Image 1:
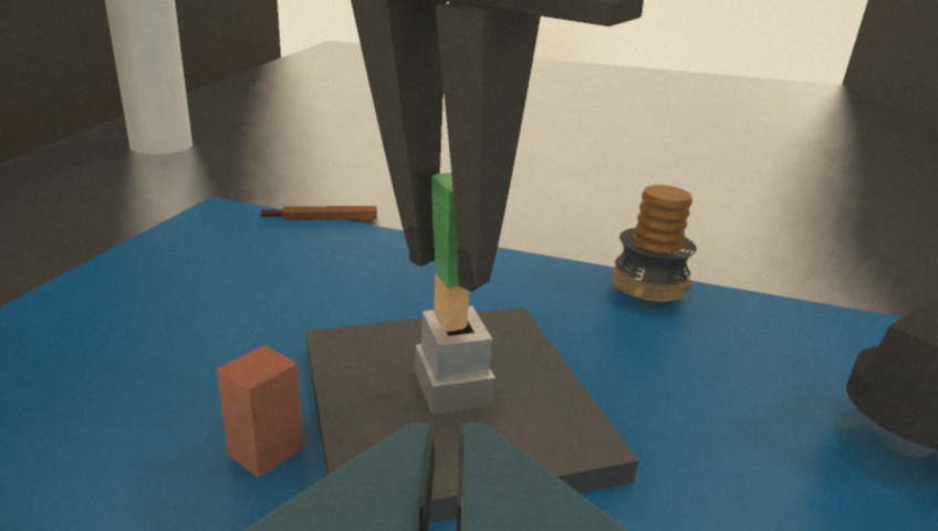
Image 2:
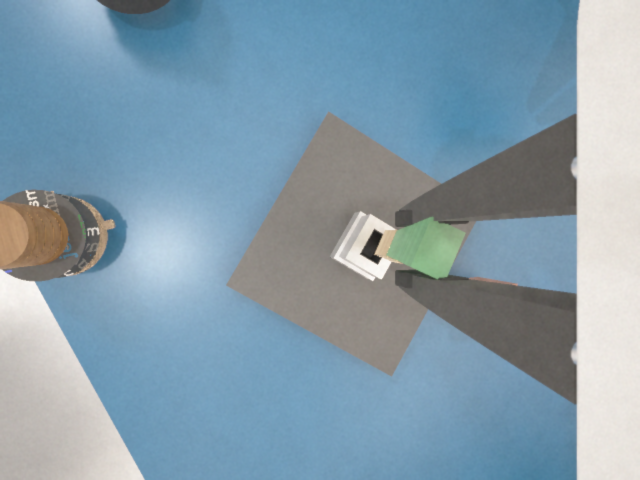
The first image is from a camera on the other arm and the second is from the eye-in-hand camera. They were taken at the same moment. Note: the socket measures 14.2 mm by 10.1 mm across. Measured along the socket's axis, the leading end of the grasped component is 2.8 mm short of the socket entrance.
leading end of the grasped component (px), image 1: [450, 323]
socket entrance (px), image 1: [456, 324]
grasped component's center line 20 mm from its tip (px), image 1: [452, 279]
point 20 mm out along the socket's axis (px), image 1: [459, 281]
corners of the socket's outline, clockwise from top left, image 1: [440, 316], [463, 314], [473, 332], [449, 335]
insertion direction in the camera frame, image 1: [-0.06, 0.89, 0.45]
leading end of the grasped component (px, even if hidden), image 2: [386, 245]
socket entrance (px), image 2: [376, 246]
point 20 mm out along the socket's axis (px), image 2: [388, 247]
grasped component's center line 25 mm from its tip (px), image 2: [403, 247]
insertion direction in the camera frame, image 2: [-0.15, 0.00, 0.99]
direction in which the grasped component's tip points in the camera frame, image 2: [-0.14, -0.01, 0.99]
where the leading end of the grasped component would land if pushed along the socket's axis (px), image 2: [384, 245]
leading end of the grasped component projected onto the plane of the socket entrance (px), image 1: [449, 329]

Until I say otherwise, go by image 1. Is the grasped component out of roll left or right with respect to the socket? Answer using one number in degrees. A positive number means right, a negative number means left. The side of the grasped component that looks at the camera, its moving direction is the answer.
+6

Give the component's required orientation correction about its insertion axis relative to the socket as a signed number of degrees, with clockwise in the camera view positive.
6°

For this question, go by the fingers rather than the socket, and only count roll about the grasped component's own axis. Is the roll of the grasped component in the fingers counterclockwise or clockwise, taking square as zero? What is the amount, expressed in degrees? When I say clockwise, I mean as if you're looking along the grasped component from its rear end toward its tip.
clockwise, 24 deg

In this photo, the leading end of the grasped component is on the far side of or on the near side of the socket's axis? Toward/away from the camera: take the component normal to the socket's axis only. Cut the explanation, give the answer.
near side

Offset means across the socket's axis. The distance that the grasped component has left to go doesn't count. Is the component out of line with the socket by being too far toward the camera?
Yes
